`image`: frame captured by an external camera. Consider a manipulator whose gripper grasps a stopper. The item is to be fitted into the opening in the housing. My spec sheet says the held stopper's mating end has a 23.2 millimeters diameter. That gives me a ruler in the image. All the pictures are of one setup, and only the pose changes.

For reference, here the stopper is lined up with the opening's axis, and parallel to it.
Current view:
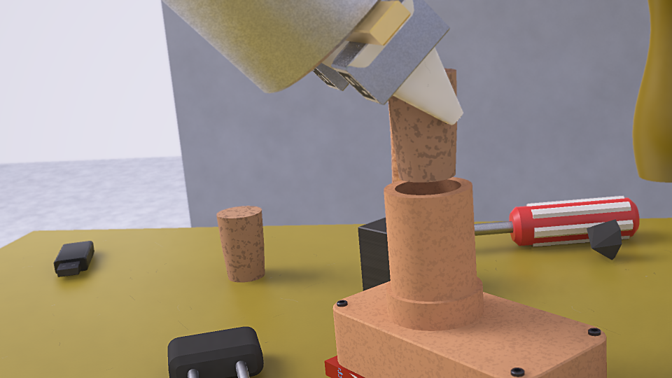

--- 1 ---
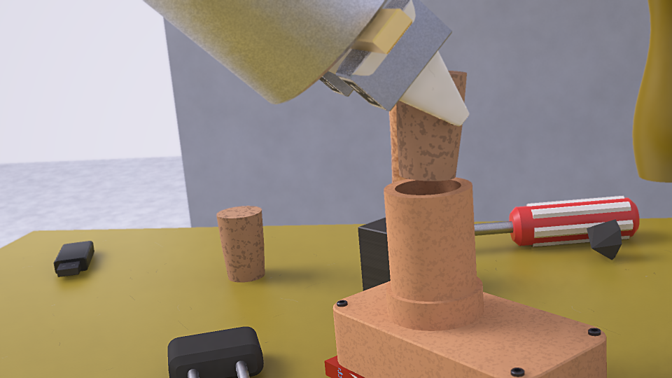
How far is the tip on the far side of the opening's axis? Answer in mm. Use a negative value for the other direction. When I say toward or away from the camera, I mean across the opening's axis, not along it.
0.0
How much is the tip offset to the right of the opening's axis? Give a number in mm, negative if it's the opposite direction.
0.0
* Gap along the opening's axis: 4.2 mm
